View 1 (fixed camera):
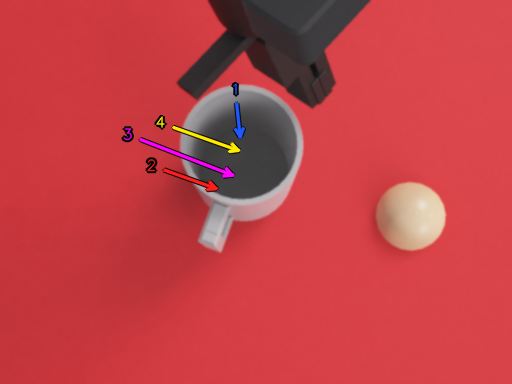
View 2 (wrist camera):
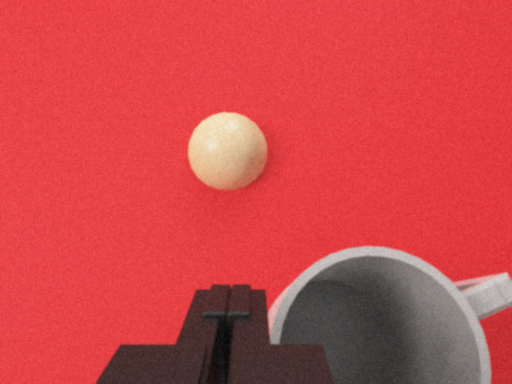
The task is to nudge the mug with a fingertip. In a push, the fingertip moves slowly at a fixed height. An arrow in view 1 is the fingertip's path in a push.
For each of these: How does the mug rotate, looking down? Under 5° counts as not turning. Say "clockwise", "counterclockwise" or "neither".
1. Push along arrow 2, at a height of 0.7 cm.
counterclockwise
